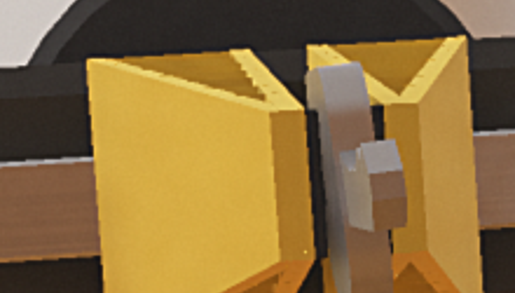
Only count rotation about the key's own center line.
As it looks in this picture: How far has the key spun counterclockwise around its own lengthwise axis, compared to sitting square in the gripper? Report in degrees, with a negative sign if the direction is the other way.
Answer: +4
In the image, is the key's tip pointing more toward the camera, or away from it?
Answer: Toward
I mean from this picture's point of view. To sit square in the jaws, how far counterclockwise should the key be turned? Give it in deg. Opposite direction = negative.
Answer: -4
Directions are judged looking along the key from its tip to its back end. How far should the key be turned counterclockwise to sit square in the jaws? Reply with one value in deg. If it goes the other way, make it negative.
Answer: -4
